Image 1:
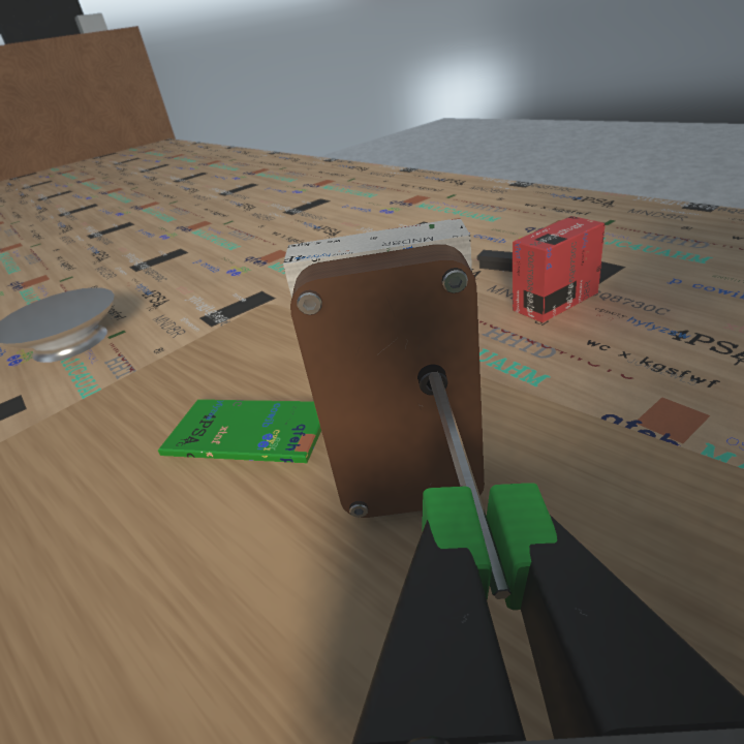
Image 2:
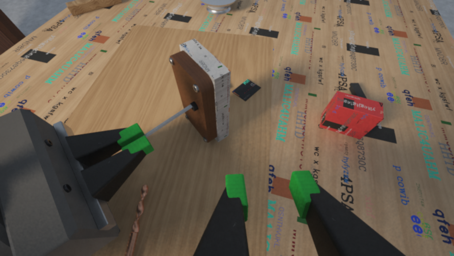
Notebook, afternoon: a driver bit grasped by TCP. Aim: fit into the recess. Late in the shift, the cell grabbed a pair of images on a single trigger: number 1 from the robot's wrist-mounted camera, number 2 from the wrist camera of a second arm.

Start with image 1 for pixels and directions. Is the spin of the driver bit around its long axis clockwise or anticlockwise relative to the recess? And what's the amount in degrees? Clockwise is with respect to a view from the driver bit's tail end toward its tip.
7 degrees clockwise
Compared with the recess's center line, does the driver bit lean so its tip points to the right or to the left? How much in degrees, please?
2 degrees left
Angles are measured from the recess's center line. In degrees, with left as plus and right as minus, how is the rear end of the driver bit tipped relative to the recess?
-2°
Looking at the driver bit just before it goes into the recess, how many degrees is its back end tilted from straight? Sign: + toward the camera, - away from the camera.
-4°
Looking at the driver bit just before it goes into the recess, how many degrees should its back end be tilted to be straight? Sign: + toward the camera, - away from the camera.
+4°
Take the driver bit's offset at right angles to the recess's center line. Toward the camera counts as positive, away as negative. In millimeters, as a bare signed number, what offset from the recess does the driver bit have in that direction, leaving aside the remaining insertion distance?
3
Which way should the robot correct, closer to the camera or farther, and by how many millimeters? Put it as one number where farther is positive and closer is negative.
+3 mm
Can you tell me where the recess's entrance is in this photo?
(433, 384)
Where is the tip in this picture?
(434, 375)
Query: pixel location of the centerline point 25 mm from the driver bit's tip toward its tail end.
(454, 441)
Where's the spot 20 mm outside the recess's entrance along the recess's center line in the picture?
(445, 432)
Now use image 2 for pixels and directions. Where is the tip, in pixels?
(191, 105)
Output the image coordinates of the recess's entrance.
(192, 107)
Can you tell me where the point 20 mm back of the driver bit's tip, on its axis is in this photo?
(171, 119)
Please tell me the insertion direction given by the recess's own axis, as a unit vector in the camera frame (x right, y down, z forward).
[0.80, -0.51, 0.33]
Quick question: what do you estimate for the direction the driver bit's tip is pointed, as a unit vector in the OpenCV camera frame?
[0.77, -0.57, 0.29]
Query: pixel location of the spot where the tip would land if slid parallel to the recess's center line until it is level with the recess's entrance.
(191, 105)
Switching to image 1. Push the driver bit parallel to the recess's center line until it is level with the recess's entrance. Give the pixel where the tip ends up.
(434, 375)
